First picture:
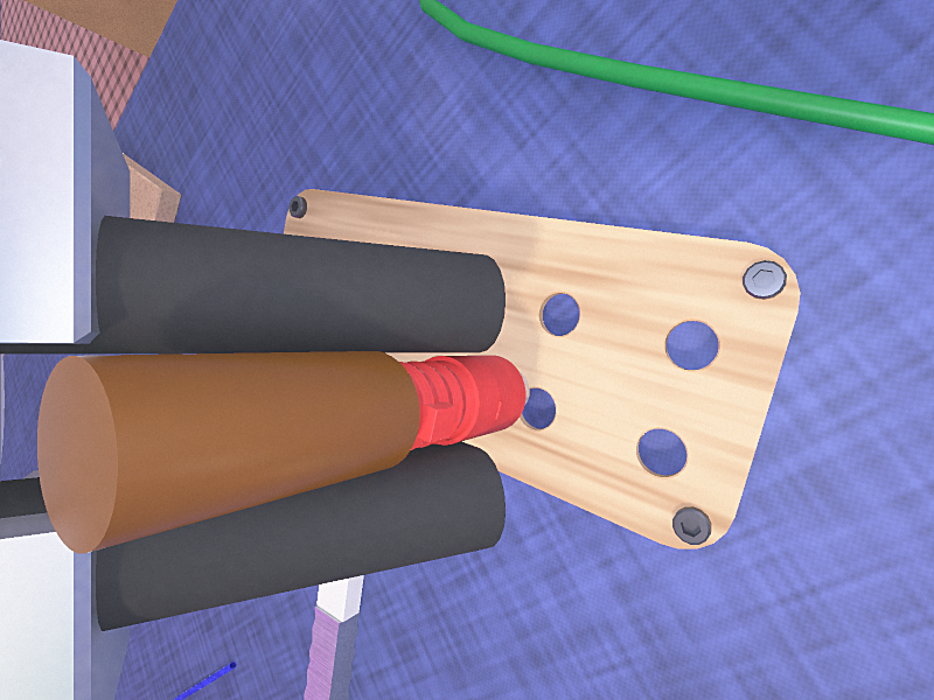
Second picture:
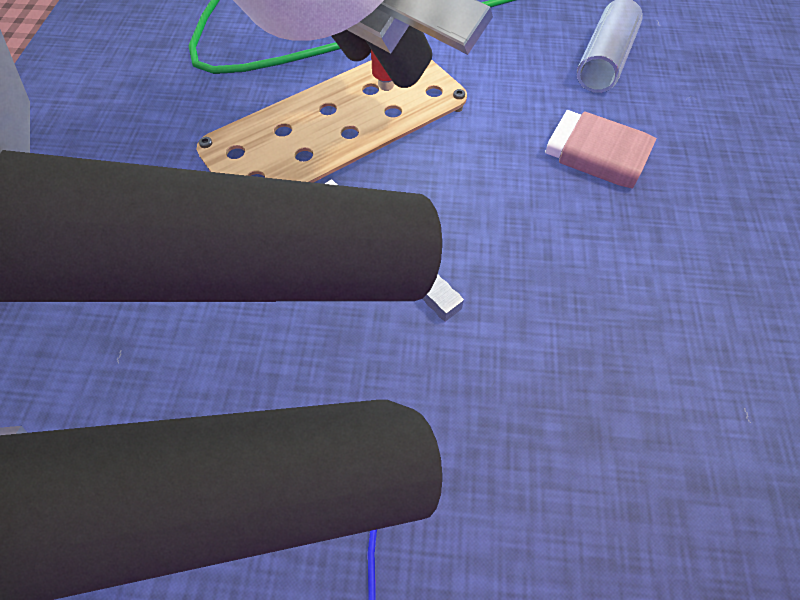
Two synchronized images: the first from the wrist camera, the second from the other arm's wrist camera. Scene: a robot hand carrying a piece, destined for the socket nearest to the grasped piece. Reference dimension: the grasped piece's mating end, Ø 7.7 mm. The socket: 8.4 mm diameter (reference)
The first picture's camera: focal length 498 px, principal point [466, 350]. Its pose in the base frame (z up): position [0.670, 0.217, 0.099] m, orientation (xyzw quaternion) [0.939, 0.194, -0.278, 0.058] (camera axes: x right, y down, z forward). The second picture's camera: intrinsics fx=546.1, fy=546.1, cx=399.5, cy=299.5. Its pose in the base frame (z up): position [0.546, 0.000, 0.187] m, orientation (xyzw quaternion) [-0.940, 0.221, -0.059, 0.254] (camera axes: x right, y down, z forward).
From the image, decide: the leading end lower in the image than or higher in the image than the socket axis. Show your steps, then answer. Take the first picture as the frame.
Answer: Leading end at [513, 389], socket at [535, 409]
Gap along the axis ≈ 11.0 mm
Pushed straight in, it lands at [539, 386]
Its miss has a component of 21.7 px up in the image
Scale that way ≈ 5.06 px/mm
Offset = 21.7 / 5.06 = 4.3 mm
So: Higher
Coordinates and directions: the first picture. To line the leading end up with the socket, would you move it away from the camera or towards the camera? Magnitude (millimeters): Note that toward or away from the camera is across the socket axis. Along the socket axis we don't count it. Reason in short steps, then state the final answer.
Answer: The first picture: leading end at [513, 389], socket at [535, 409]
The second picture: leading end at [386, 86], socket at [393, 110]
Let g be the gap along the axis, d the offset away from the first picture's camera, and s the offset downward in the first picture
s ≈ -4.3 mm
In the first picture it looks 3.0 mm out along the axis: 0.44 g + 0.9 d + 0.04 s = 3.0
In the second picture it looks 10.7 mm out along the axis: 0.76 g - 0.57 d - 0.31 s = 10.7
Solving: g = 11.0 mm, d = -1.8 mm
So: Away, 1.8 mm
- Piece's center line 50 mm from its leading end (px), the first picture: [270, 425]
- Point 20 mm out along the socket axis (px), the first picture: [483, 420]
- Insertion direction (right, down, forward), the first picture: [0.54, 0.00, 0.84]
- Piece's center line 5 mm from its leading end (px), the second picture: [386, 77]
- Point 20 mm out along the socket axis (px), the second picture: [392, 74]
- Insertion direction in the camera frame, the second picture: [0.00, 0.50, 0.86]
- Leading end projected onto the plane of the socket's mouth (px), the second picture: [386, 105]
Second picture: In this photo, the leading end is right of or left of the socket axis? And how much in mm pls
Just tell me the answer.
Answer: Left, 2.9 mm
